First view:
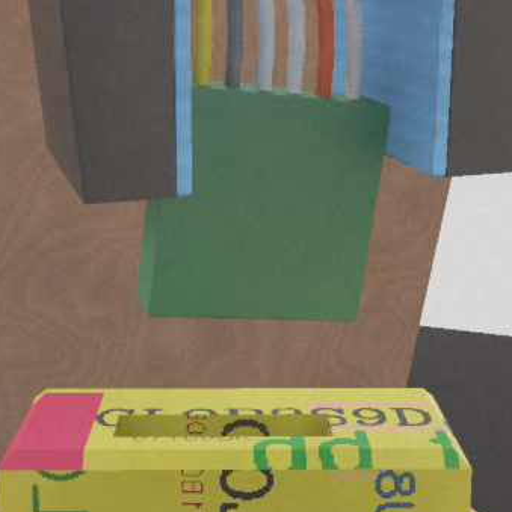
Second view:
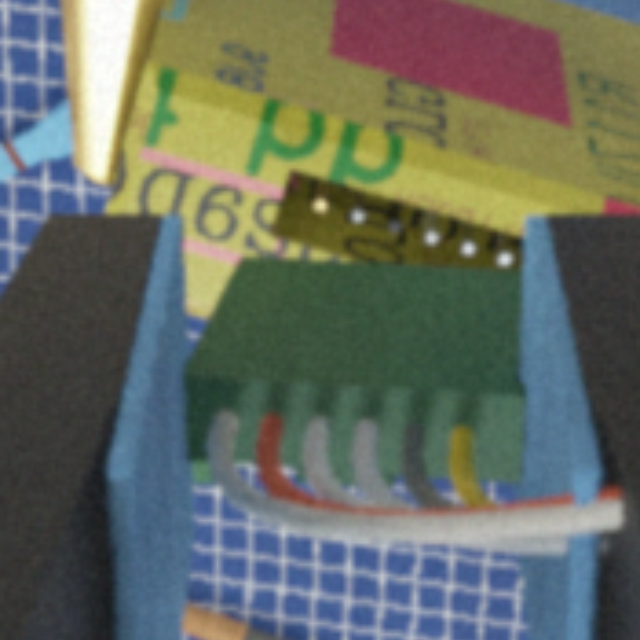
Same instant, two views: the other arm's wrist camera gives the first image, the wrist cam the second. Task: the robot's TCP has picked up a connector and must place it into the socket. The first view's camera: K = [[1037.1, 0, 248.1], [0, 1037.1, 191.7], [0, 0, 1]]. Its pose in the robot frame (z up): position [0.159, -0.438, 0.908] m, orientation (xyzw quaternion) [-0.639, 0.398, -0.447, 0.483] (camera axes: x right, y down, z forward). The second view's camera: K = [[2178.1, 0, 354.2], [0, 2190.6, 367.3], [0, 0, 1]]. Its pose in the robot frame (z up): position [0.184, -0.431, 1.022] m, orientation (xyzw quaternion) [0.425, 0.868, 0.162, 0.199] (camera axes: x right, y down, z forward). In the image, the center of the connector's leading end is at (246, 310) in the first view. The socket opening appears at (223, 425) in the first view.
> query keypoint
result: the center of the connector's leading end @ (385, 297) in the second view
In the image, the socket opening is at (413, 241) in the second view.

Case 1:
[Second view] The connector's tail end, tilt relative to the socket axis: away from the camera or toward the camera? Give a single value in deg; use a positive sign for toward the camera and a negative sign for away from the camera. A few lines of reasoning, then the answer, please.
Leading end at (385, 297)
20 mm back along its center line: (347, 418)
If it were straight, that would be at (381, 445)
The difference has a component of 24.8 px toward the camera
At about 13.5 px/mm, that's 24.8 / 13.5 = 1.8 mm
Its tail end leans asin(1.8 / 20) = 5° that way, so its leading end points away from the camera
=> 5
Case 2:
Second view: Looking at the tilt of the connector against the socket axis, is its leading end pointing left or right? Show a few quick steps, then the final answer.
Leading end at (385, 297)
20 mm back along its center line: (347, 418)
If it were straight, that would be at (381, 445)
The difference has a component of 34.6 px left
At about 15.73 px/mm, that's 34.6 / 15.73 = 2.2 mm
Its tail end leans asin(2.2 / 20) = 6° that way, so its leading end points right
=> Right
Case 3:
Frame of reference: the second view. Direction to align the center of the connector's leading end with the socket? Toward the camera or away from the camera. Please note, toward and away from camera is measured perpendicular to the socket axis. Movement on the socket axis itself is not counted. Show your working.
The second view: leading end at (385, 297), socket at (413, 241)
The first view: leading end at (246, 310), socket at (223, 425)
Let g be the gap along the axis, d the offset away from the second view's camera, and s the offset to the right in the second view
s ≈ -2.0 mm
In the second view it looks 4.0 mm out along the axis: 0.45 g + 0.9 d + 0.01 s = 4.0
In the first view it looks 10.9 mm out along the axis: 0.93 g + 0.35 d - 0.1 s = 10.9
Solving: g = 12.1 mm, d = -1.6 mm
=> Away
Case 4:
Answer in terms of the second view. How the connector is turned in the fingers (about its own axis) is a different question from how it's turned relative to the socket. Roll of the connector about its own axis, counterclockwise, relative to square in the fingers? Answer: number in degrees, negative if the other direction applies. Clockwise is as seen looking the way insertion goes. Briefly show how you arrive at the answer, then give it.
Across its leading end, its midline runs from (241, 289) to (532, 306)
Square in the fingers, that would run from (241, 290) to (532, 305)
So it's rolled about 0°
=> 0
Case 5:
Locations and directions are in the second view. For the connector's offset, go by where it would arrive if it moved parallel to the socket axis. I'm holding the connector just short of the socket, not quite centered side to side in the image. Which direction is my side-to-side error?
Leftward.
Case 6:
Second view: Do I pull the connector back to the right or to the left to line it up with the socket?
right
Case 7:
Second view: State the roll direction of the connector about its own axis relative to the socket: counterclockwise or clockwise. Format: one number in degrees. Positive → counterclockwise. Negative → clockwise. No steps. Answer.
17
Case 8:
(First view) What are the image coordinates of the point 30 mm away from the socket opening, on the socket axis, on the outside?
(223, 125)
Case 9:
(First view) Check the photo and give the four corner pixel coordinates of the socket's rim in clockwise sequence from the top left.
(119, 414), (328, 414), (333, 436), (112, 437)
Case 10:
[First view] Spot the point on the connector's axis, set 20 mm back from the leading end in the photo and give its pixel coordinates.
(275, 107)
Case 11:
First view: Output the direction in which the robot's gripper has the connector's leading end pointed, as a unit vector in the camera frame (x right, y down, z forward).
[-0.13, 0.97, 0.21]
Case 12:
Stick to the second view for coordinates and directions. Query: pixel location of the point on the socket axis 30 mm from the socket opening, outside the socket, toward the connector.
(411, 448)
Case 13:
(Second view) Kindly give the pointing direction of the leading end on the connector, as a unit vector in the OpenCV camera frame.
[0.14, -0.41, 0.90]
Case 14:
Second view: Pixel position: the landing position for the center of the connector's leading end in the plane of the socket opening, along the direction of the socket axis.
(388, 223)
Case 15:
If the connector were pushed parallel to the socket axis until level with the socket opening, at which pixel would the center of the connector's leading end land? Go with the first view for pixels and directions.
(246, 428)
